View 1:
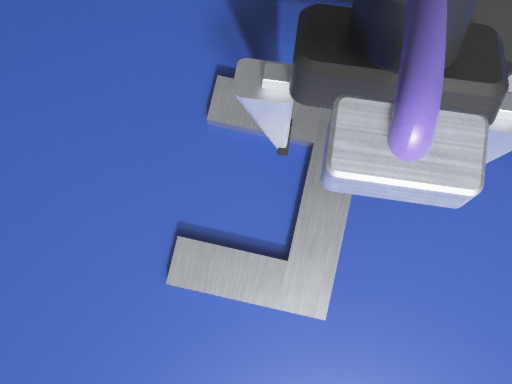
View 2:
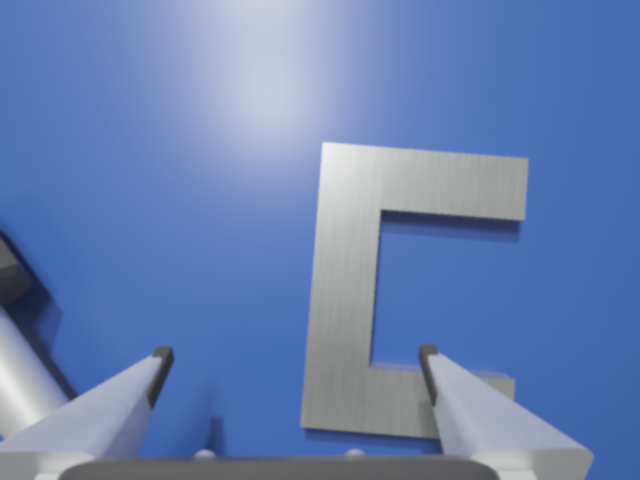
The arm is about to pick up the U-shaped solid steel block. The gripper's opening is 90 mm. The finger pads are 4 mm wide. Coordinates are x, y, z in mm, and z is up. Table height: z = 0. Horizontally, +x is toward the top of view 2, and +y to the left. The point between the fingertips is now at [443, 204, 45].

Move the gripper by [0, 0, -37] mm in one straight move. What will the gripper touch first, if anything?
Nothing
